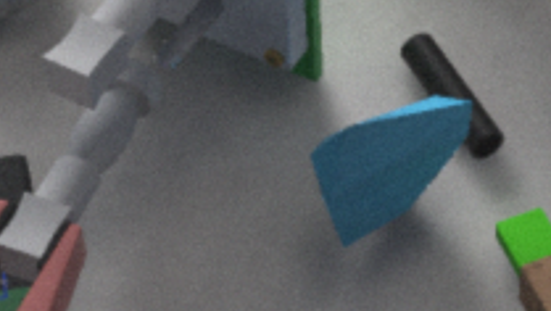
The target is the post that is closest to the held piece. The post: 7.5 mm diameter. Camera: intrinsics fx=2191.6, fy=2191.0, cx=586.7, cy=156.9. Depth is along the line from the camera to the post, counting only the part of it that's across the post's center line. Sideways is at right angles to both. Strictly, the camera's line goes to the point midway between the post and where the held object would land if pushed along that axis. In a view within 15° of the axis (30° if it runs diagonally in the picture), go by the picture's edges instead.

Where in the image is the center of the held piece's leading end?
(138, 76)
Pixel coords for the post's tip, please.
(159, 68)
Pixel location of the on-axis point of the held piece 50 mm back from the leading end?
(59, 202)
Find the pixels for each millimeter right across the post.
3.4
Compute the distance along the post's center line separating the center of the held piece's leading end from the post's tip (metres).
0.0053 m
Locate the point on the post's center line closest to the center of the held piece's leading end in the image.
(149, 80)
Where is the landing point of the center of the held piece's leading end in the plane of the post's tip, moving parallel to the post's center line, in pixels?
(148, 64)
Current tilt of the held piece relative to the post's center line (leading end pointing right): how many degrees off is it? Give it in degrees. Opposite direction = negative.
-7
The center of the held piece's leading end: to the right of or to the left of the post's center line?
left
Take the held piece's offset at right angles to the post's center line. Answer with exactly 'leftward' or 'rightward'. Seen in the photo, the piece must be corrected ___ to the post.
rightward
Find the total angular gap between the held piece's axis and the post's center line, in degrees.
7 degrees
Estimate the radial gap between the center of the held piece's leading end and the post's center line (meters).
0.0038 m
